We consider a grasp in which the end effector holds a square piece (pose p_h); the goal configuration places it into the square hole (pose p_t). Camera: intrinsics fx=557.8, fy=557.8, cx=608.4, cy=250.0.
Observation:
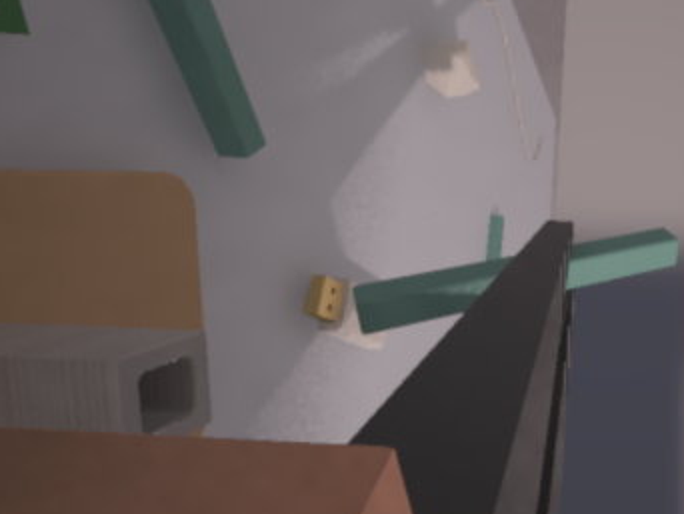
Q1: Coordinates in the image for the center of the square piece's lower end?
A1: (356, 310)

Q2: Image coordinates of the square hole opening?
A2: (169, 394)

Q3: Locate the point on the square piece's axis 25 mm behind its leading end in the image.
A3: (478, 285)

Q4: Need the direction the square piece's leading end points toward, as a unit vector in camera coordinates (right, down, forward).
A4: [-0.88, 0.18, -0.44]

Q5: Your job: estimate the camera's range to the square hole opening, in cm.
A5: 9.6 cm

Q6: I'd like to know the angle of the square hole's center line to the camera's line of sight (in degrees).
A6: 50.1

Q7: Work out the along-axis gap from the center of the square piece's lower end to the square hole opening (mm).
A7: 4.6

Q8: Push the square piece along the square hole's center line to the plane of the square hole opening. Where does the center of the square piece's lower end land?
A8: (334, 309)

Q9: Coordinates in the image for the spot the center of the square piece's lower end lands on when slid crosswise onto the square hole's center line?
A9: (203, 396)

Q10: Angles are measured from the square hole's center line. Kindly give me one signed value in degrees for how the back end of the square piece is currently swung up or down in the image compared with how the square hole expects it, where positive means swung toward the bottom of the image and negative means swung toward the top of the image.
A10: -17.0°

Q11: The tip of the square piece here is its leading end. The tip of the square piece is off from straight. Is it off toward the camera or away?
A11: toward

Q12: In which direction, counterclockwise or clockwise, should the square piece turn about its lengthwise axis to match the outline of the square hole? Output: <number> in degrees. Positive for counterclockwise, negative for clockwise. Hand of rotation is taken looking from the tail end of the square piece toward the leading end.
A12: -22.3

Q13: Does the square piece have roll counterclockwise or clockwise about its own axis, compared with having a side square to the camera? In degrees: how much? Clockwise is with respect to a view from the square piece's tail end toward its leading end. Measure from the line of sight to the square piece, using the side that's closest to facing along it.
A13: 33.2° counterclockwise

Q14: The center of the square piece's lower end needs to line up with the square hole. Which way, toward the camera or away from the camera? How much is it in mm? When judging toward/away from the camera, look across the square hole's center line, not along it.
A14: 37.6 mm toward
